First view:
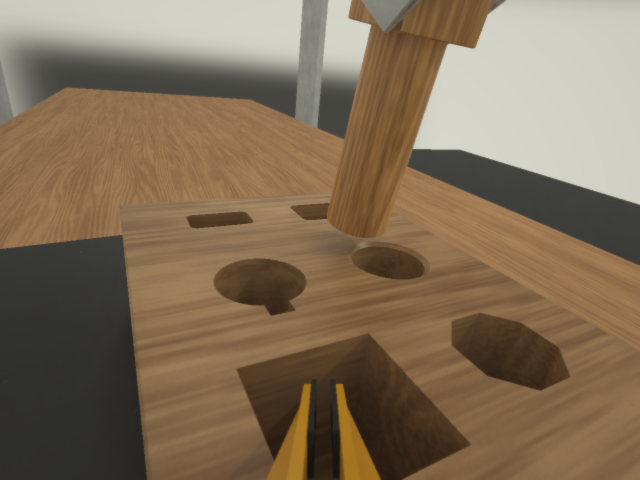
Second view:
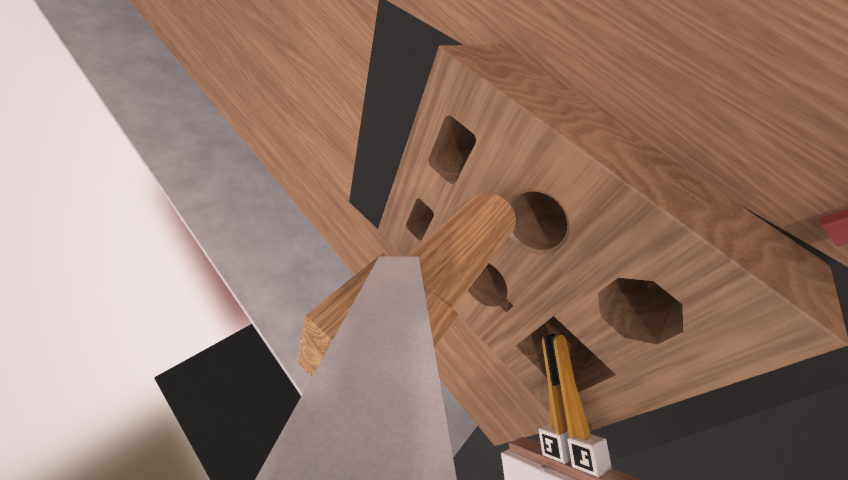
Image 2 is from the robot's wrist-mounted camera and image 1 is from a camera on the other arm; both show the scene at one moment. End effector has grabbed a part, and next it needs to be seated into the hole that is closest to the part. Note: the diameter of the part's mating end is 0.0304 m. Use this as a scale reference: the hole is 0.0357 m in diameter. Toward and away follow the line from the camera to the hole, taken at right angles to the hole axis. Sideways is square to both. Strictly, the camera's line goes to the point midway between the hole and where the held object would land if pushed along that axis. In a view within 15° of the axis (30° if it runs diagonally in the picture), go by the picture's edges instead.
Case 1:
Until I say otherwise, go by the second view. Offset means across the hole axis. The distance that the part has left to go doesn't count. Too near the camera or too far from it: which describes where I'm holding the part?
Too far from it.
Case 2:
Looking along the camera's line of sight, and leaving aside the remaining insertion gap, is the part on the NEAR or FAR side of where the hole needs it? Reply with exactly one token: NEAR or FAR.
FAR
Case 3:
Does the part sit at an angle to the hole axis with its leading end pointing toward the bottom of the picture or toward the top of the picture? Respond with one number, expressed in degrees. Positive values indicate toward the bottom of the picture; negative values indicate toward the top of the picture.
-8.6
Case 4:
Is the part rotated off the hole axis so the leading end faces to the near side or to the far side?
far side
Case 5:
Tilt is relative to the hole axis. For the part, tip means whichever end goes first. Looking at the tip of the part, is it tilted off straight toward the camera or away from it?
Away
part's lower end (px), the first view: (356,221)
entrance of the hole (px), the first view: (388,258)
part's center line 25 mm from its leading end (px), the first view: (369,175)
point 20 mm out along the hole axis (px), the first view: (395,220)
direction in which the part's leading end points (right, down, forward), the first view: [-0.20, 0.83, 0.52]
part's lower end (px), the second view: (490,217)
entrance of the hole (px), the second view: (534,222)
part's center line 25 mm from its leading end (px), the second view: (471,237)
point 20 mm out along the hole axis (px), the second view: (516,236)
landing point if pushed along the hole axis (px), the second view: (501,210)
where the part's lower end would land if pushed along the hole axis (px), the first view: (353,243)
